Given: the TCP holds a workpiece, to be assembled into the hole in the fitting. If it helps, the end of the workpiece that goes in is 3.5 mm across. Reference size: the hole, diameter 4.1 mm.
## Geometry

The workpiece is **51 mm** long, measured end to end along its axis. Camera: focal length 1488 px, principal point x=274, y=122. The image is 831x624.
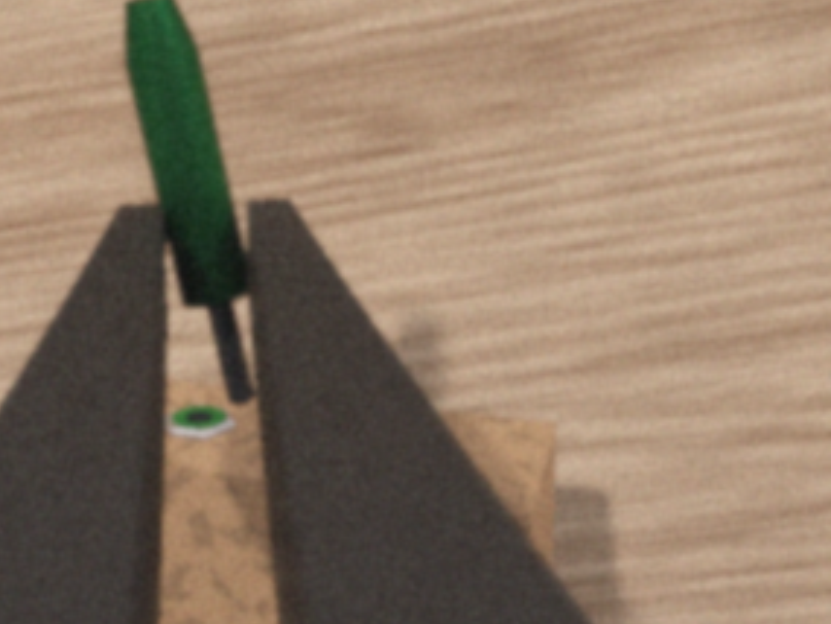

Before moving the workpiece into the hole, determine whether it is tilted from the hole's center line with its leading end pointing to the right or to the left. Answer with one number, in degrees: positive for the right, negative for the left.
11
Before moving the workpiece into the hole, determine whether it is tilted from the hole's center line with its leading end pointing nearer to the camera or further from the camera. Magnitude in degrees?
Nearer, 2°
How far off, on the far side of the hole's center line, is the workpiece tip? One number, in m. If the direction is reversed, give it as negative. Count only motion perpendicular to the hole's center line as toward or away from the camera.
-0.0183
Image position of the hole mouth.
x=199, y=417
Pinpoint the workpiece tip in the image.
x=242, y=401
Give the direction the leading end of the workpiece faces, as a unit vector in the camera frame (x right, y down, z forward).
[0.21, 0.96, 0.21]
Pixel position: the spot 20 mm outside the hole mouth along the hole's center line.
x=194, y=278
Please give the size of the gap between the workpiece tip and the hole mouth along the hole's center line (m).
0.0104 m
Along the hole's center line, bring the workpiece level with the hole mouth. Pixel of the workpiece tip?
x=244, y=479
